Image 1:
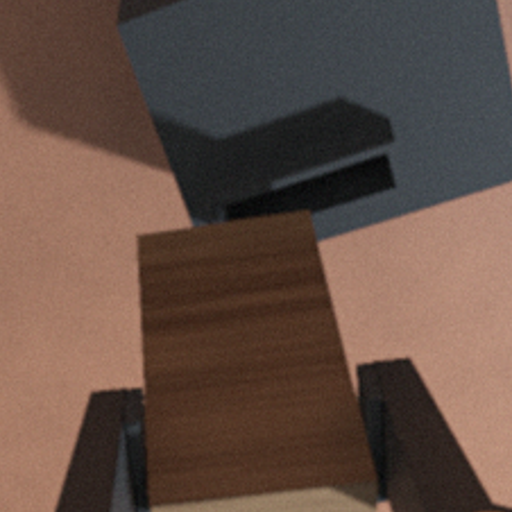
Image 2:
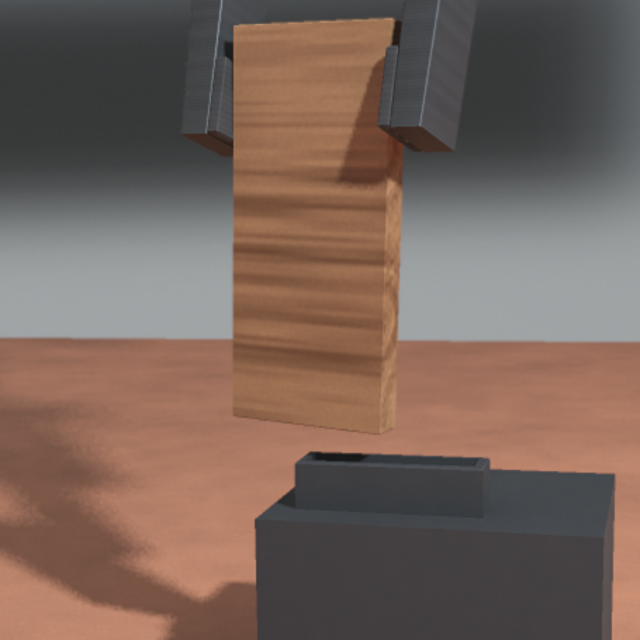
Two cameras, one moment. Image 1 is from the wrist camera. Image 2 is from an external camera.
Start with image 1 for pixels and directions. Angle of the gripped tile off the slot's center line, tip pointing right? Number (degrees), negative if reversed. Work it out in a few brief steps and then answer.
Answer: Tip at (223, 238)
50 mm back along its center line: (248, 408)
If it were straight, that would be at (230, 401)
The difference has a component of 16.7 px right
At about 6.61 px/mm, that's 16.7 / 6.61 = 2.5 mm
Its back end leans asin(2.5 / 50) = 3° that way, so its tip points left
=> -3

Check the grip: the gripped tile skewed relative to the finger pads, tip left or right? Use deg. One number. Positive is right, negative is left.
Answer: -2

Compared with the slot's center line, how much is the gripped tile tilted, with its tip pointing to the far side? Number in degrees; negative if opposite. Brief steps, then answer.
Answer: Tip at (223, 238)
50 mm back along its center line: (248, 408)
If it were straight, that would be at (230, 401)
The difference has a component of 9.5 px to the far side
At about 5.27 px/mm, that's 9.5 / 5.27 = 1.8 mm
Its back end leans asin(1.8 / 50) = 2° that way, so its tip points to the near side
=> -2

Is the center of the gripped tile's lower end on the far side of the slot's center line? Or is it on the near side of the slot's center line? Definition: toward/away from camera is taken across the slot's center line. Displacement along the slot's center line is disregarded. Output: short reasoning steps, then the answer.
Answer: Image 1: tip at (223, 238), slot at (305, 197)
Image 2: tip at (312, 422), slot at (392, 459)
Let g be the gap along the axis, d the offset away from image 1's camera, and s the offset to the right in image 1
s ≈ -15.4 mm
In image 1 it looks 4.3 mm out along the axis: 0.47 g + 0.88 d + 0.06 s = 4.3
In image 2 it looks 7.2 mm out along the axis: 0.98 g - 0.18 d - 0.07 s = 7.2
Solving: g = 6.7 mm, d = 2.4 mm
=> Far side

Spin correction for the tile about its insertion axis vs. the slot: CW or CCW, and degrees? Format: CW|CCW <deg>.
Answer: CCW 13

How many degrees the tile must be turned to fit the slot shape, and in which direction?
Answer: 13° counterclockwise
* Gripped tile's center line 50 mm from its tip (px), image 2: (316, 156)
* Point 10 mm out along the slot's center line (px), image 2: (391, 407)
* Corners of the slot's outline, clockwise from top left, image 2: (306, 460), (315, 453), (479, 458), (474, 466)
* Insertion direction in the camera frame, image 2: [0.03, 0.99, 0.17]
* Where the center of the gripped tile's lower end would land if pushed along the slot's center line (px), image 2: (312, 455)
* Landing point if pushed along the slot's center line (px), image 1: (222, 221)

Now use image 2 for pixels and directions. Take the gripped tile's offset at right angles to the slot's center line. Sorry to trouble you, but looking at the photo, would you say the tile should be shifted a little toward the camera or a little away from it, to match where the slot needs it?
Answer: toward

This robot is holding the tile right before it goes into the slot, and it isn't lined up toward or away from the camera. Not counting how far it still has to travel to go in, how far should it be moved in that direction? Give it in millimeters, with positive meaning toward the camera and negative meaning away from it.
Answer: +4.1 mm
